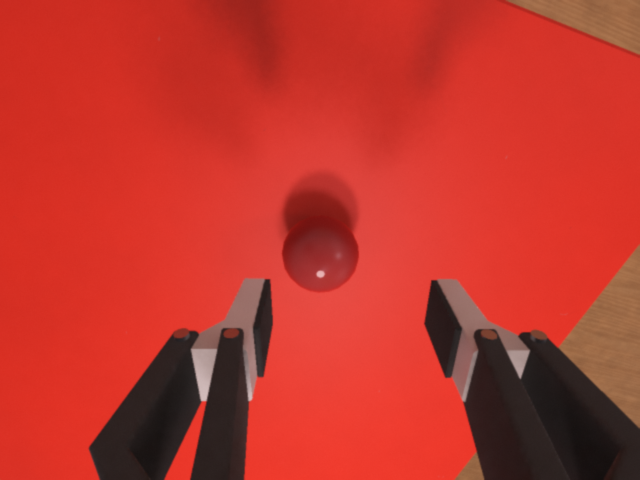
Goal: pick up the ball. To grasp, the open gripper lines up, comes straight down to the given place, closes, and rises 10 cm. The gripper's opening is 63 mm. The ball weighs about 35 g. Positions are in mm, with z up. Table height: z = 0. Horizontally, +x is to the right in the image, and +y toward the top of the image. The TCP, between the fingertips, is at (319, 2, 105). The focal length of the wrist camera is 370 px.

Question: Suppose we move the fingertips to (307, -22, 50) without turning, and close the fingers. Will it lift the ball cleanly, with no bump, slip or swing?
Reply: No.
